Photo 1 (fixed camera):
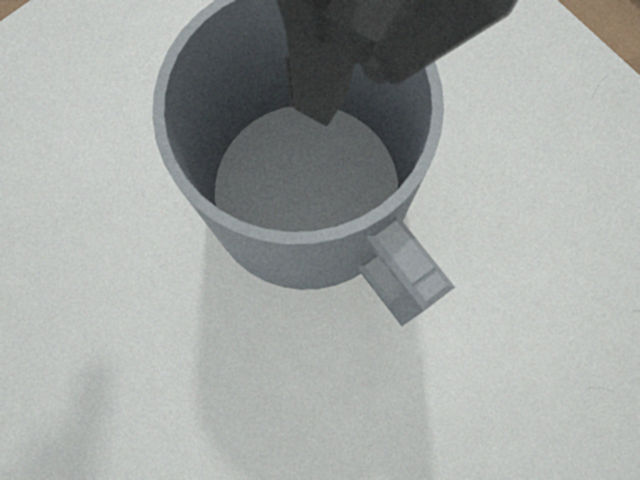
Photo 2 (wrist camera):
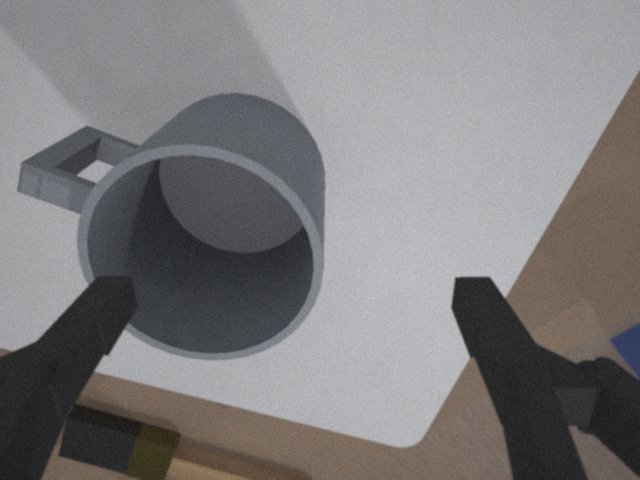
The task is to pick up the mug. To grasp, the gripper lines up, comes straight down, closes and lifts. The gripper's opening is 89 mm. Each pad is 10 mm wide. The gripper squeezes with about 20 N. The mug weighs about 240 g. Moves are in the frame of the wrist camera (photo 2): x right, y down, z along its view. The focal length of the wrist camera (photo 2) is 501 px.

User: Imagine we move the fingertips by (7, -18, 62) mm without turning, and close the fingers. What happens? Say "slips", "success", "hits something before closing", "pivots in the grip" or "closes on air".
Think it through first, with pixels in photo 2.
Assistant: Open fingertips: (209, 230) and (429, 230)
Their height above the table: 59 mm
Way in: clear.
The fingers overlap it by 28 mm from their tips.
Width at the pads: 3 mm
Once gripped, the pads press on it head-on.
Weight: about 240 g
Center of mass: (214, 203), 47 mm horizontally from the middle of where it's gripped
The pads can hold that.
Answer: success
